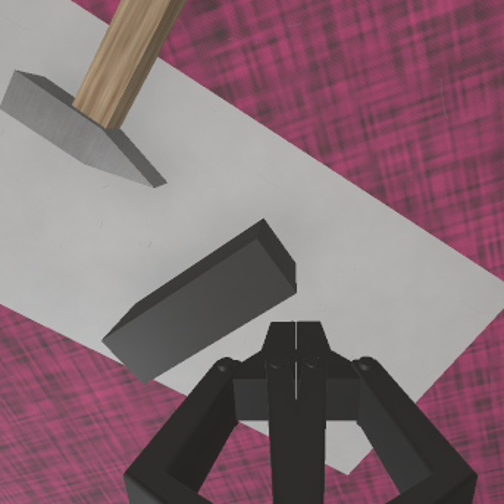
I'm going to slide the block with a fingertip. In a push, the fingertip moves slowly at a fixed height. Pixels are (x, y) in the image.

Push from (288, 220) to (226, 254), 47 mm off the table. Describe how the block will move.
It slides, and turns counterclockwise by about 10° (seen from above).
